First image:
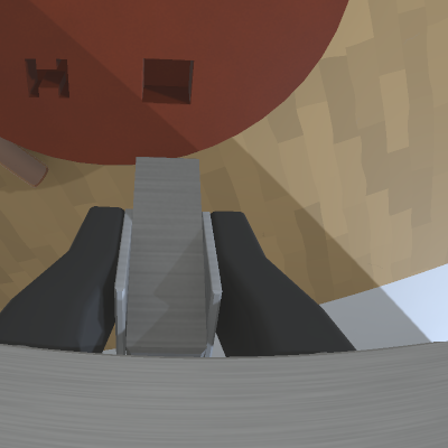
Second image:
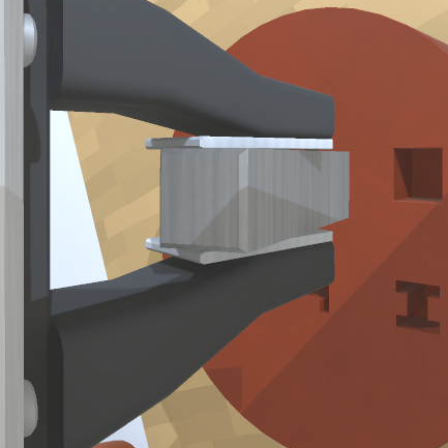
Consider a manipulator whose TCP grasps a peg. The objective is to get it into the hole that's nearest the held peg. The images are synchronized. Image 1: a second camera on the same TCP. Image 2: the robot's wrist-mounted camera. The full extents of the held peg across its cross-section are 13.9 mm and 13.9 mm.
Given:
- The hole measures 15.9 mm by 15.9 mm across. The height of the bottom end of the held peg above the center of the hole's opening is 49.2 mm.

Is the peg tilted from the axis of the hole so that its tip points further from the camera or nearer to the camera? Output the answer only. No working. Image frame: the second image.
further
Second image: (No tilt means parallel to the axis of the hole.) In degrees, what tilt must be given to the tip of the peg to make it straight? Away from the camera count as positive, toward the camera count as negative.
-14°
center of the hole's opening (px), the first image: (167, 82)
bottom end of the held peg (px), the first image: (166, 174)
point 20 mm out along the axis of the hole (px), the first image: (166, 113)
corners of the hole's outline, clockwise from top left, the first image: (143, 58), (193, 60), (189, 104), (142, 102)
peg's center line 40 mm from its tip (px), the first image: (164, 341)
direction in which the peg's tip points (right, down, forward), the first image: [0.01, -0.76, 0.66]
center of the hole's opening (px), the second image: (417, 175)
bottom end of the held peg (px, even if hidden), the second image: (319, 183)
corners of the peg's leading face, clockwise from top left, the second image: (294, 155), (346, 155), (346, 213), (293, 211)
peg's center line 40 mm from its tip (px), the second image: (216, 197)
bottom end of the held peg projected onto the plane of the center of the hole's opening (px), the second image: (415, 175)
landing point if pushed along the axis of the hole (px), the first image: (167, 81)
